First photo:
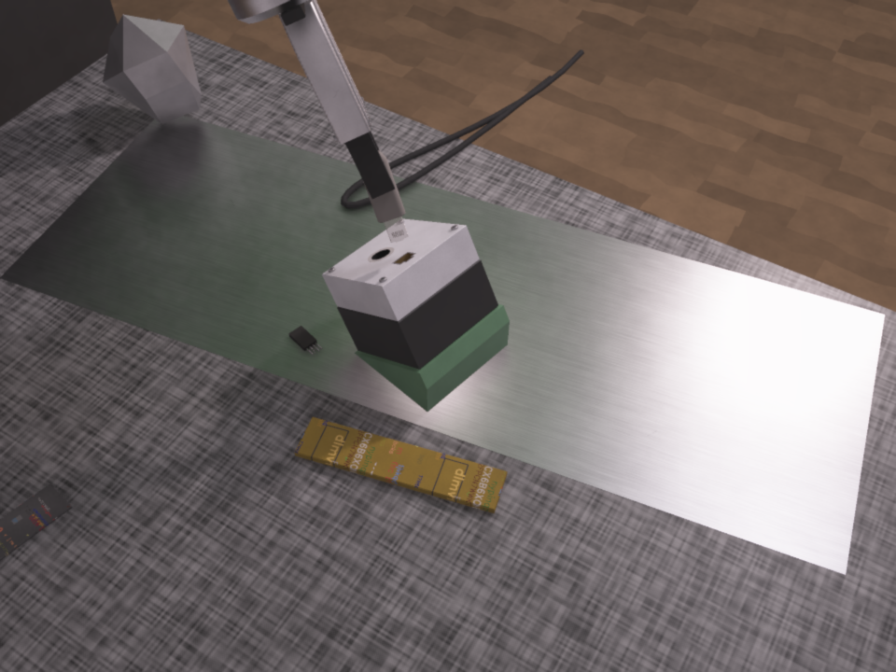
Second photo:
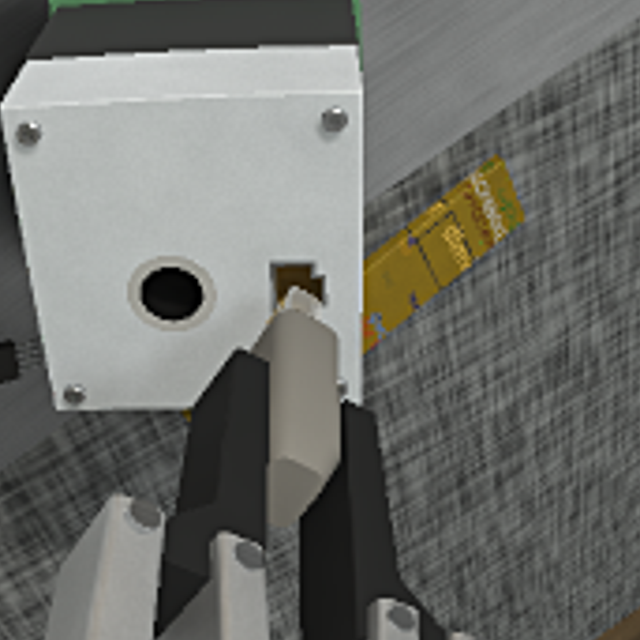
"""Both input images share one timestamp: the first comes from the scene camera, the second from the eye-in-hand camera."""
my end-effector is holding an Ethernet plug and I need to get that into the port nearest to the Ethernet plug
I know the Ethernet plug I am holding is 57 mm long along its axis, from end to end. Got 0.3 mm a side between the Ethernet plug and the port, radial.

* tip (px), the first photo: (399, 238)
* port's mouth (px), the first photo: (404, 258)
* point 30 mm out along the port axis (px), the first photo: (386, 217)
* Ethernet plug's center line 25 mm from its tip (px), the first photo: (386, 202)
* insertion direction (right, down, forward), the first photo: [0.35, 0.82, 0.46]
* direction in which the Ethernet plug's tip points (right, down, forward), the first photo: [0.30, 0.86, 0.41]
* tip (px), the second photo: (291, 314)
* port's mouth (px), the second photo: (293, 291)
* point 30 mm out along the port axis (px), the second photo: (292, 378)
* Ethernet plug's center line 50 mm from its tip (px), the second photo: (283, 467)
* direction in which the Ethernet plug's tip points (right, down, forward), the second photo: [0.03, -0.57, 0.82]
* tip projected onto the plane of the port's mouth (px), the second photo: (292, 279)
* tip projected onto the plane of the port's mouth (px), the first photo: (407, 255)
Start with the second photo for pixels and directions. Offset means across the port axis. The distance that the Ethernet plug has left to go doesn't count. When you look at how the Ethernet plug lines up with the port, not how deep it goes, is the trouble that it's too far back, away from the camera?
No
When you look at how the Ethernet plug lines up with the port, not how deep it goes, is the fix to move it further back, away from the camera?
Yes
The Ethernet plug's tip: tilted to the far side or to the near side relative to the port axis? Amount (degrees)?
far side, 4.7 degrees
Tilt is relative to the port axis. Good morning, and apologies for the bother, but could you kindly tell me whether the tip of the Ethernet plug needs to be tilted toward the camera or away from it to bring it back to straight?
Toward
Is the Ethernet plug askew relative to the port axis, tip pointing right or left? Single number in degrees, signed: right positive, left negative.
+1.2
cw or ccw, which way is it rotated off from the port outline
cw
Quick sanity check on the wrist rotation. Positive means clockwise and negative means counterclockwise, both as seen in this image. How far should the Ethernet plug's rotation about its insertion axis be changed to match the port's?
-33.8°
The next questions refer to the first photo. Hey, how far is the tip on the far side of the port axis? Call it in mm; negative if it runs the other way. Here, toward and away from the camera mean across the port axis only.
+1.6
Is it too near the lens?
No
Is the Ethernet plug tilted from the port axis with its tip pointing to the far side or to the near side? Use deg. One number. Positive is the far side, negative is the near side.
-3.3
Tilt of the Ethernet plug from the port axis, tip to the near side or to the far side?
near side
